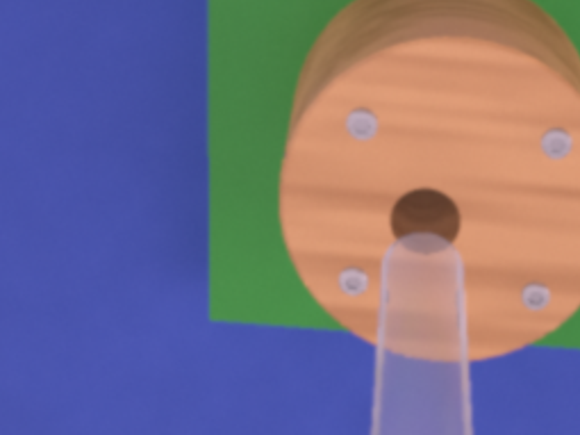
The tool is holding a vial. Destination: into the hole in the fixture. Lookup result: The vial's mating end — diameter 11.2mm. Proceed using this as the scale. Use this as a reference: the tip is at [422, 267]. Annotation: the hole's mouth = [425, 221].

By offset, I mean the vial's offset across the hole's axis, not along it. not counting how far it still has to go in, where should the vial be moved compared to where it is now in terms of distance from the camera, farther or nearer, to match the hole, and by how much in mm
farther, 12.2 mm
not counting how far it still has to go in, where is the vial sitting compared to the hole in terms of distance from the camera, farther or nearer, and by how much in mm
nearer, 12.2 mm
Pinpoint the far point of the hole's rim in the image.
[426, 254]
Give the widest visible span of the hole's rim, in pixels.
71
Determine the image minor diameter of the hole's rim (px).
66
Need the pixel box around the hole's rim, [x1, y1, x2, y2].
[390, 187, 460, 254]
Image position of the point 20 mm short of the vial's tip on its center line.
[422, 336]
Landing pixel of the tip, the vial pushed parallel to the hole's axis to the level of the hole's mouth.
[418, 151]
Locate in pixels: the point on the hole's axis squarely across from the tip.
[430, 346]
